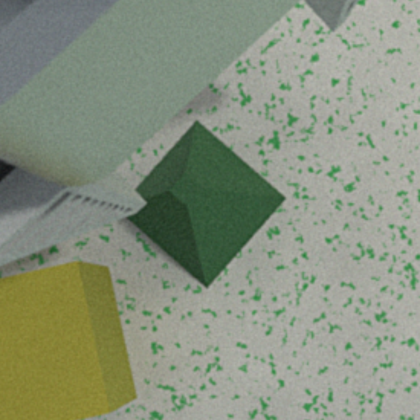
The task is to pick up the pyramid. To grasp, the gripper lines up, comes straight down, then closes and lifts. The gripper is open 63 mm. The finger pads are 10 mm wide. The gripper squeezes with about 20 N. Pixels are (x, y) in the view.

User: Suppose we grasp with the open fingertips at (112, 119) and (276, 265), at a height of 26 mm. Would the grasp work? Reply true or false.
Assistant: true
